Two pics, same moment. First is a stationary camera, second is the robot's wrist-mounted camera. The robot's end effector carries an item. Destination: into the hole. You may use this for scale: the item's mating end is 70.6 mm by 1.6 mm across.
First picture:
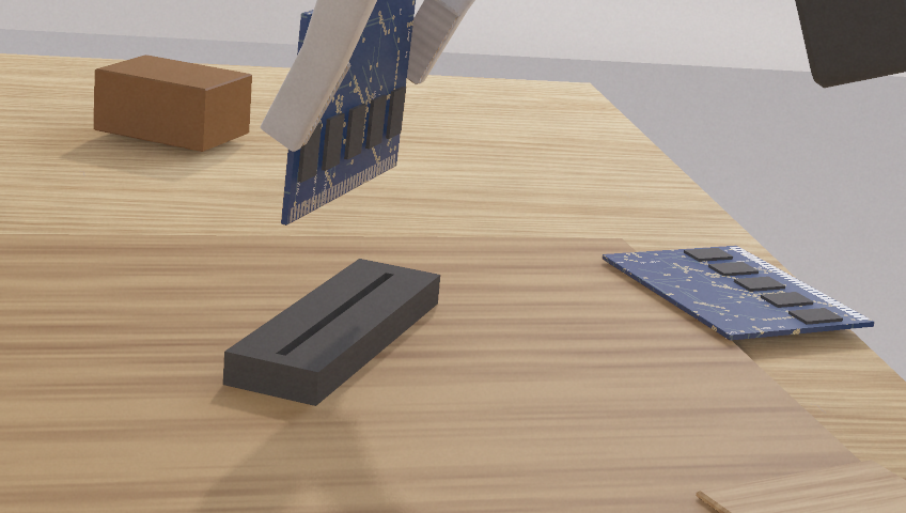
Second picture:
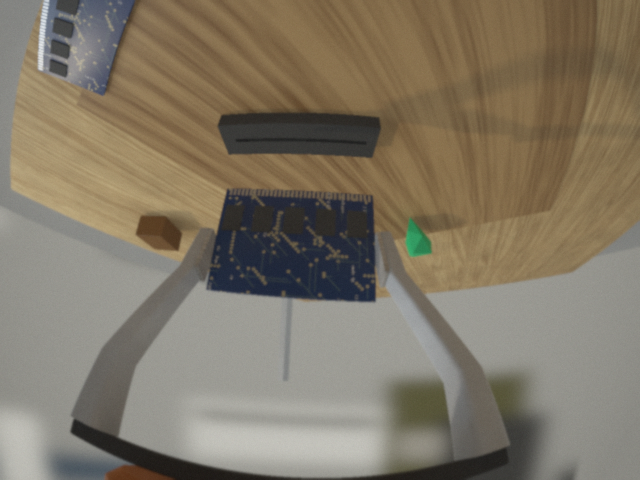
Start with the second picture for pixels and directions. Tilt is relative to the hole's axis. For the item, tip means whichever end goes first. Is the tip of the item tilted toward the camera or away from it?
away
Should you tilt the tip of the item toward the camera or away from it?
toward
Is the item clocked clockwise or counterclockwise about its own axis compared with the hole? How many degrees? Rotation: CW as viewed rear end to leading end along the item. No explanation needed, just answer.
0°
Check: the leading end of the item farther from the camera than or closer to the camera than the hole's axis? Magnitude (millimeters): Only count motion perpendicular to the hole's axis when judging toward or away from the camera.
0.6 mm farther
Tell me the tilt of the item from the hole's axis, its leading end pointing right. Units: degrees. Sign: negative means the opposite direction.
+1
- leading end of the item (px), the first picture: (342, 193)
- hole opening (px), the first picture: (339, 311)
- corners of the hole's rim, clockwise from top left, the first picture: (276, 352), (385, 273), (393, 274), (286, 355)
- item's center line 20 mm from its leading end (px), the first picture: (351, 117)
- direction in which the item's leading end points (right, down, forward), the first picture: [-0.12, 0.95, 0.30]
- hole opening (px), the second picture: (300, 139)
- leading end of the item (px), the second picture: (298, 191)
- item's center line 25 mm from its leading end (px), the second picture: (293, 239)
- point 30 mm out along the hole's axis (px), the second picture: (295, 186)
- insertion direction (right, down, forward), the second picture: [0.04, -0.94, 0.35]
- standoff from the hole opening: 32.3 mm
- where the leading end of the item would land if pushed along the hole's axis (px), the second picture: (302, 140)
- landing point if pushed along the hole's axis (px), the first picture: (334, 312)
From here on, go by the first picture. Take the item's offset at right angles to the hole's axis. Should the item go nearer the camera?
No
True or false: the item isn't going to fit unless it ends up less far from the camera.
False
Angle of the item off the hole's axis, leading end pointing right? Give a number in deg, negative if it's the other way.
-2
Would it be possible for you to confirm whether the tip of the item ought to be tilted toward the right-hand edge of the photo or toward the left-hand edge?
It ought to be tilted toward the right-hand edge.
